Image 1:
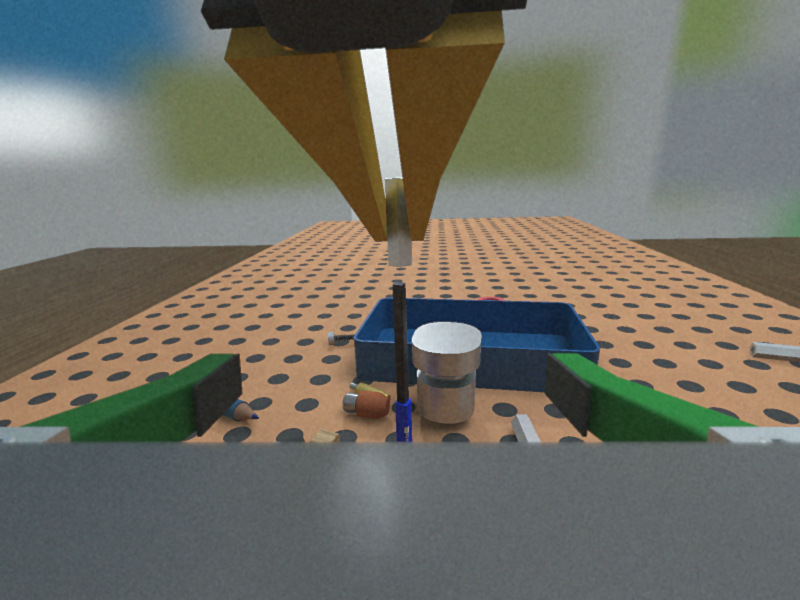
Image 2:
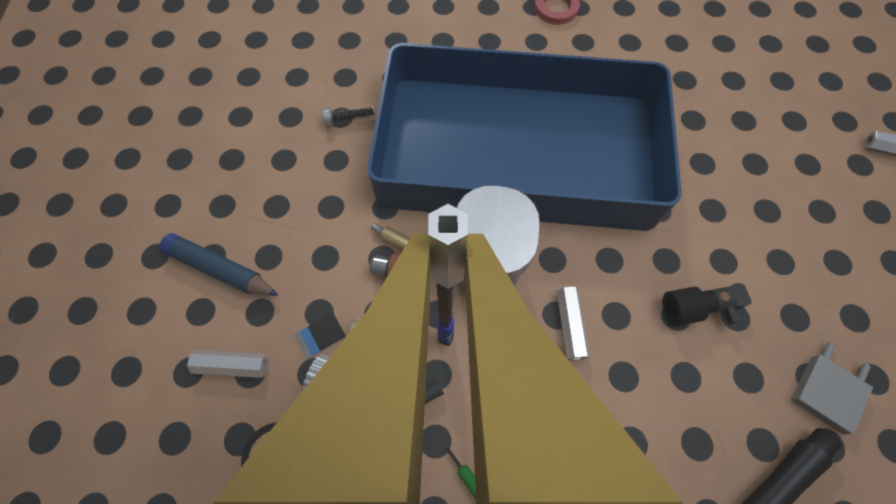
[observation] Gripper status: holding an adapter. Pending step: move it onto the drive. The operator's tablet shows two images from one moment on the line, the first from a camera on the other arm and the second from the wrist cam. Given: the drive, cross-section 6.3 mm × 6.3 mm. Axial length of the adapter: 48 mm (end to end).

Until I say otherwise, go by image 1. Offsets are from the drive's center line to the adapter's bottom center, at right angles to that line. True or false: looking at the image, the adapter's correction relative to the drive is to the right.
False

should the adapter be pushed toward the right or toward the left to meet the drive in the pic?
toward the left

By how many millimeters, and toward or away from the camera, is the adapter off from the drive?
1.6 mm toward the camera.
